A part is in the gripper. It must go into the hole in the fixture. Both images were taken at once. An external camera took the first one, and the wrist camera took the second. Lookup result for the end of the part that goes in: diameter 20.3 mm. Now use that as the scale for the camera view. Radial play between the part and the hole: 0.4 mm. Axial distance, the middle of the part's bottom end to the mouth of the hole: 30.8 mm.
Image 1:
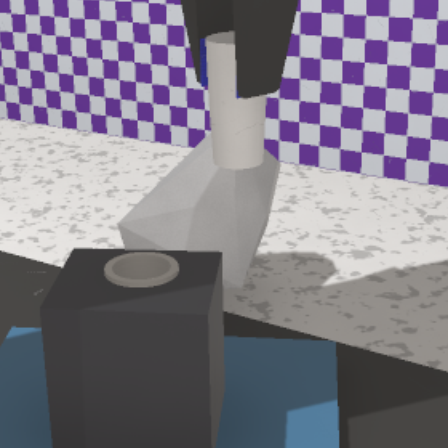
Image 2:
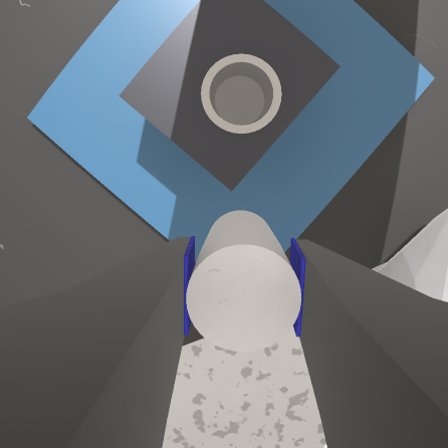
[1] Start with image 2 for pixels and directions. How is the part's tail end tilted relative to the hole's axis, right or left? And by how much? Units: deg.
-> 0.0°

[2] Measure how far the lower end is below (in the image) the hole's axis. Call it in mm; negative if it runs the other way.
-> 43

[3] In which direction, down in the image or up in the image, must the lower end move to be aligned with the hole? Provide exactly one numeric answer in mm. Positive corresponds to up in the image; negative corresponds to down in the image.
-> 43
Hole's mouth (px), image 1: (141, 266)
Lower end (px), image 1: (238, 161)
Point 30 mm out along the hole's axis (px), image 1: (137, 187)
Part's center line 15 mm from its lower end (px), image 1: (237, 121)
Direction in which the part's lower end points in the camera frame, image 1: [0.06, 0.94, 0.35]
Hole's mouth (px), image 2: (241, 93)
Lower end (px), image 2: (240, 242)
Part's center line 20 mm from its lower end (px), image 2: (241, 262)
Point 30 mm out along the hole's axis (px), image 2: (243, 86)
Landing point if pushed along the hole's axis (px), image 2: (239, 220)
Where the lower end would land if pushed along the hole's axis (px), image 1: (239, 239)
